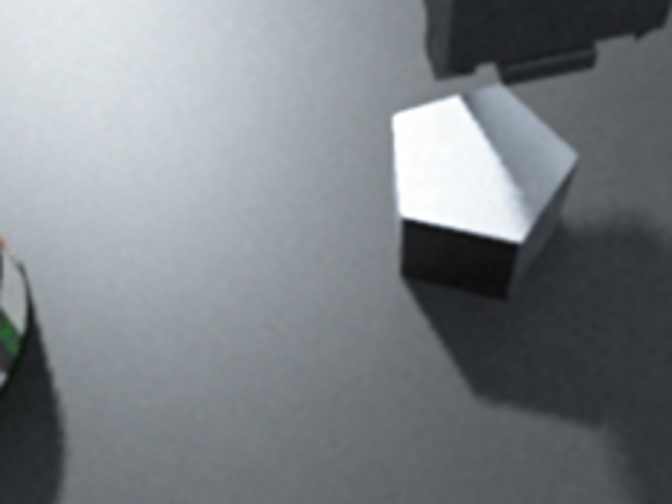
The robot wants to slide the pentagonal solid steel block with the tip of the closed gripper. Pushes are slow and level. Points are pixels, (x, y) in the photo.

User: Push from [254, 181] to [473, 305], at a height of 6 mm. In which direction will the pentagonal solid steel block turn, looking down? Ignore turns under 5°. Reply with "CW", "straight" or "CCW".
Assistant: CCW
